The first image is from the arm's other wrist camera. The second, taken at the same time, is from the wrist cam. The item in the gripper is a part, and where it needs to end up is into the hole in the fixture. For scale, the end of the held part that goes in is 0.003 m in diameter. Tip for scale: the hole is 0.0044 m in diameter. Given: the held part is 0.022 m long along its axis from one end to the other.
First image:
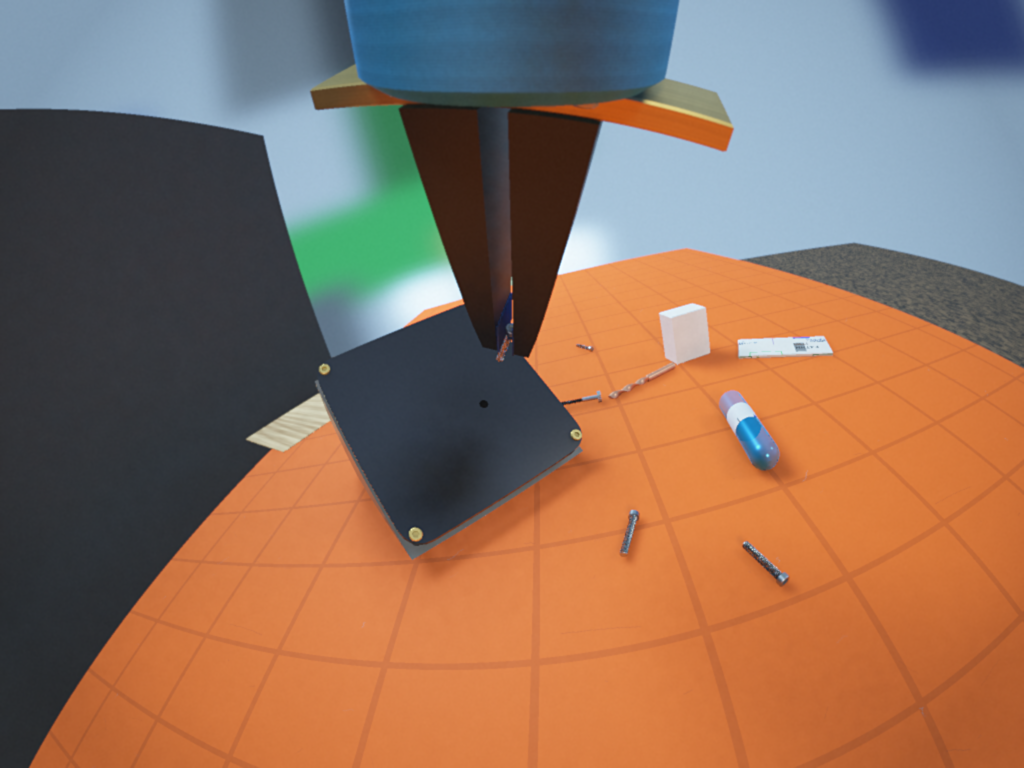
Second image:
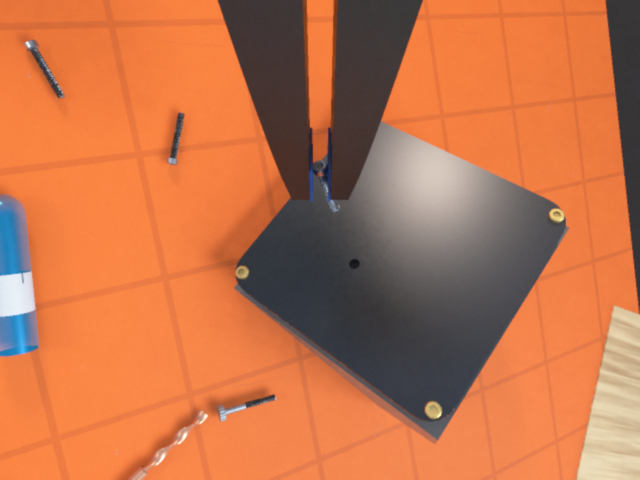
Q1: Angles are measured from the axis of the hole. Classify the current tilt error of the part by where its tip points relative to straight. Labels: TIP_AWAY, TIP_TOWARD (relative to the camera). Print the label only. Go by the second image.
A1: TIP_TOWARD

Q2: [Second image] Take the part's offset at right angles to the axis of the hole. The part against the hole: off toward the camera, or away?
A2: away

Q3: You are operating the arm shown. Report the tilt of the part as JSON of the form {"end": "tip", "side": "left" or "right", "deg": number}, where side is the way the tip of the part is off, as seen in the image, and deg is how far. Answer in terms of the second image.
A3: {"end": "tip", "side": "right", "deg": 2}

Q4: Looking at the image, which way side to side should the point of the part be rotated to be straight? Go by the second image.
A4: Left

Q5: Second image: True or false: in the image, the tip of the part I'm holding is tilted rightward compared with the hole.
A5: True
